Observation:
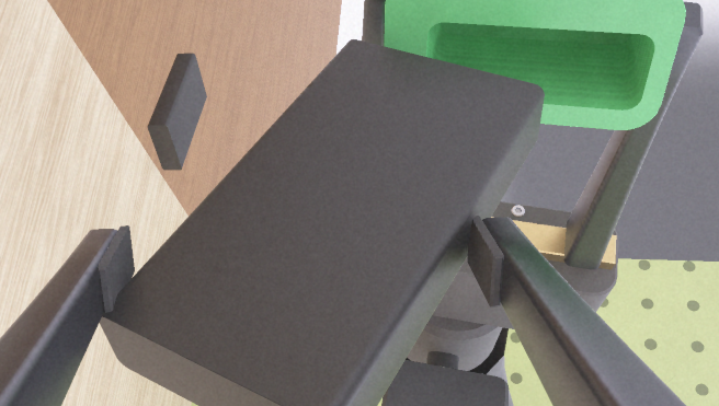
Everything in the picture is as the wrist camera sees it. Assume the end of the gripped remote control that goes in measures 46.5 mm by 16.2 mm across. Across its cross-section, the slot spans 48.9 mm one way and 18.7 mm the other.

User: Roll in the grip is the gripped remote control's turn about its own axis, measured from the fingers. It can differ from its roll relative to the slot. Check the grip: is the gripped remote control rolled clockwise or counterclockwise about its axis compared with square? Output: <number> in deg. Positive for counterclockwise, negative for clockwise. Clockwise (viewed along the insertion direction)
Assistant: 5

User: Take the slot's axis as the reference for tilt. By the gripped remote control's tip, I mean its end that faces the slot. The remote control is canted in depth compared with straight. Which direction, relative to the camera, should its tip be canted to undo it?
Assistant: Away from the camera

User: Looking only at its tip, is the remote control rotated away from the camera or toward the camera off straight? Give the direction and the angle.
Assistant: Toward the camera, 10°

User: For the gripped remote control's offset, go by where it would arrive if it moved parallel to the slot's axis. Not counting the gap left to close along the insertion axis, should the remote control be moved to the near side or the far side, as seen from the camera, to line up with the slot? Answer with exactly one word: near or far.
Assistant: near

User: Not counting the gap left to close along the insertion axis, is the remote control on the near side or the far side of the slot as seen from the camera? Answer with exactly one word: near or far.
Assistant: far

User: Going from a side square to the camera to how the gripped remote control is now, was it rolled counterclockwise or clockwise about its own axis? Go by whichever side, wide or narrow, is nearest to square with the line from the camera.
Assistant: counterclockwise

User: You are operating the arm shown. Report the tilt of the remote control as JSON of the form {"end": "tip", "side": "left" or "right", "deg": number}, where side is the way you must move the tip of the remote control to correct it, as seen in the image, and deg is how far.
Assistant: {"end": "tip", "side": "left", "deg": 18}

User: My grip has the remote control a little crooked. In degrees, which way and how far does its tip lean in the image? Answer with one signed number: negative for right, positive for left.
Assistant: -18°

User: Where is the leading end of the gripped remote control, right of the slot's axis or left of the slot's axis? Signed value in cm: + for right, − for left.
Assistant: -2.0

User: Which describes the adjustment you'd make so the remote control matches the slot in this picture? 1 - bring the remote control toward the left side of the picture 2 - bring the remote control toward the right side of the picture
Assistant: 2
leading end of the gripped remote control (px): (439, 90)
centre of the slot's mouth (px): (533, 66)
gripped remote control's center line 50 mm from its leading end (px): (327, 239)
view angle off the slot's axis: 27°
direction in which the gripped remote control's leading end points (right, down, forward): [0.53, -0.67, 0.53]
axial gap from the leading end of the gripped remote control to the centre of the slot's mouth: 1.2 cm
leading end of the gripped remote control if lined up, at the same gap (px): (532, 91)
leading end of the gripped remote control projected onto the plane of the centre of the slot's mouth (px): (445, 65)
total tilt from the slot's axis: 20°
